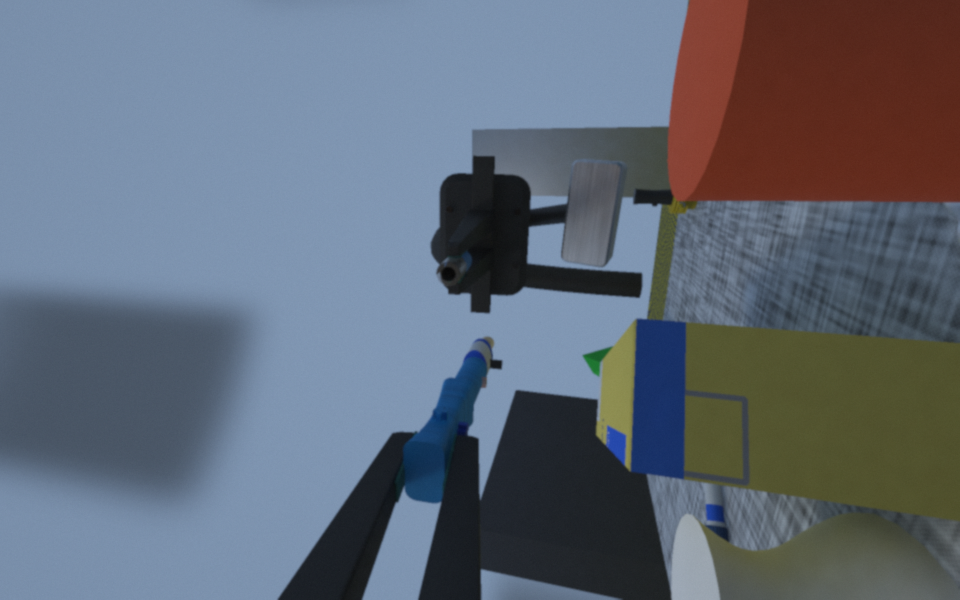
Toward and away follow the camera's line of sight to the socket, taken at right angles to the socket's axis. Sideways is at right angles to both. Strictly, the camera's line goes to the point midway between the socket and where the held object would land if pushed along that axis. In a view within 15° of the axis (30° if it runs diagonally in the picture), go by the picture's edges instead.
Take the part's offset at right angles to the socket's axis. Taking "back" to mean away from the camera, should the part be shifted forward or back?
forward
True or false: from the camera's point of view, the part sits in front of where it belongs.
False
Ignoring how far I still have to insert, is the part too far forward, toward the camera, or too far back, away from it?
It's too far back.
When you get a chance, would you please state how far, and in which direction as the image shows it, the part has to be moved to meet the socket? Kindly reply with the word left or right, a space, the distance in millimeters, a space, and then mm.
left 26.3 mm
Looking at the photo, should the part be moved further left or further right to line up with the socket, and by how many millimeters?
Further left, 26.3 mm
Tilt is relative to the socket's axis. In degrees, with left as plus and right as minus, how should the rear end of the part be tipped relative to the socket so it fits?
-4°
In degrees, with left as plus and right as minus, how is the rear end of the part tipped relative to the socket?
+4°
